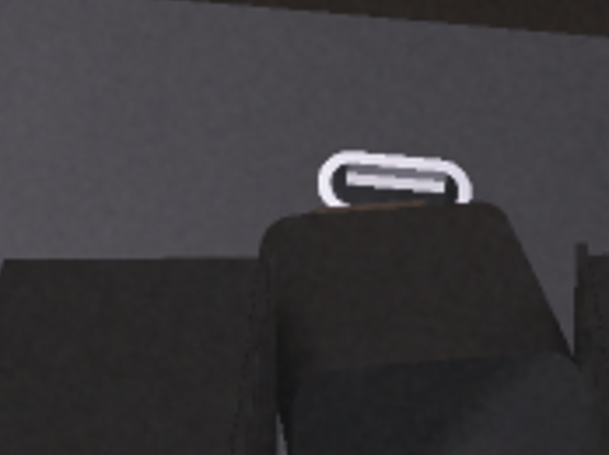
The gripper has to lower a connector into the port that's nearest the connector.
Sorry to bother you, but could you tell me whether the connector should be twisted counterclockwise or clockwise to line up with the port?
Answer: Clockwise
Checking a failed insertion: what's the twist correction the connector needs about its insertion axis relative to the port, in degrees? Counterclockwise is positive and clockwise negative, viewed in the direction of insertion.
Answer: -5°
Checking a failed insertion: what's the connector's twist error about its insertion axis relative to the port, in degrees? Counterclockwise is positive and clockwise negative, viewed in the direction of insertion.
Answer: 5°
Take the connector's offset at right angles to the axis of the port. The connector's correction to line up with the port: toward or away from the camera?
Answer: Away
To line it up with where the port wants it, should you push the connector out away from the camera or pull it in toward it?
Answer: Push out
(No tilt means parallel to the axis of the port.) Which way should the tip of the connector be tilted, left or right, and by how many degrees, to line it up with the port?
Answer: Right, 12 degrees
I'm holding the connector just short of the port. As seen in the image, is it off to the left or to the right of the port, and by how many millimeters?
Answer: To the left, 1.1 mm
